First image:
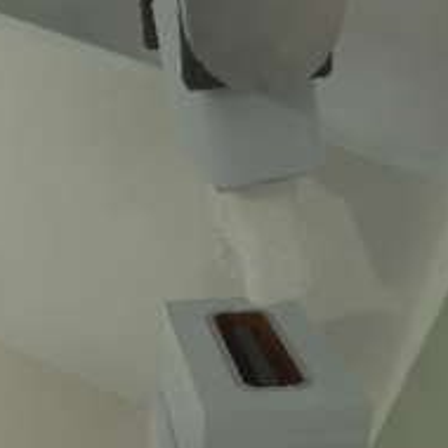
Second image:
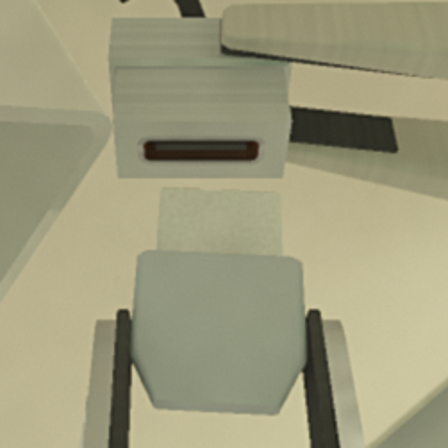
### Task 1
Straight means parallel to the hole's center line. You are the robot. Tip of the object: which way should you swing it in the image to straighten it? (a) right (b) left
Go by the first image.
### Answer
b
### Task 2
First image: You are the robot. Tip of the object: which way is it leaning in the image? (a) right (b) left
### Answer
a
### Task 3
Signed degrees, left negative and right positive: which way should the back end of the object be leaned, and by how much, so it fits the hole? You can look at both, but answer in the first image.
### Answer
+11°
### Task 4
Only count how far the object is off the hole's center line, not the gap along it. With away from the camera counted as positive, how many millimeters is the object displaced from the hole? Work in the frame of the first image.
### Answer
-2.8 mm
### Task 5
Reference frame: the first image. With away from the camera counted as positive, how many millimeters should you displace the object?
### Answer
2.8 mm
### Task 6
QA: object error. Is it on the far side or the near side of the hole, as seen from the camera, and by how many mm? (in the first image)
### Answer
Near side, 2.8 mm
